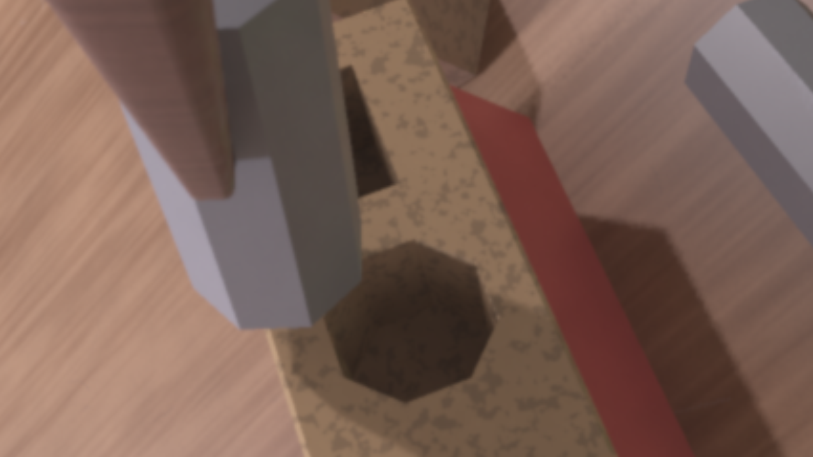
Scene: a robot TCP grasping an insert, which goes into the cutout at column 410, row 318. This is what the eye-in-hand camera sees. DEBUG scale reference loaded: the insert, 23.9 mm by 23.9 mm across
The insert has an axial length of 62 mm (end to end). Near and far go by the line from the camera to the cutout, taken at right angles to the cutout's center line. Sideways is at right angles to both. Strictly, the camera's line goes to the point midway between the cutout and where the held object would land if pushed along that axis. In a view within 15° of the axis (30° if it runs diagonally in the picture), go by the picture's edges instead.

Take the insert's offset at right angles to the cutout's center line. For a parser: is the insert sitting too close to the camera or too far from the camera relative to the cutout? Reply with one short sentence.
It is too far from the camera.
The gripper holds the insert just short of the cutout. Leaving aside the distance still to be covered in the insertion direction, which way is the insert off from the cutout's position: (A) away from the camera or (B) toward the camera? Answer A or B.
A
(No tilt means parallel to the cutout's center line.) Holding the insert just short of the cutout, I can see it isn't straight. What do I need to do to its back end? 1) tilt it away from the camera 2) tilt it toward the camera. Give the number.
2
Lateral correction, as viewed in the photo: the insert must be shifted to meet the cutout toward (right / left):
Right
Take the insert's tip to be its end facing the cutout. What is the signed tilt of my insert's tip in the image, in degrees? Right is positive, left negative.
-6°
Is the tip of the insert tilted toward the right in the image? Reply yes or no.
no
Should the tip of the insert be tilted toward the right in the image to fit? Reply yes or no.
yes
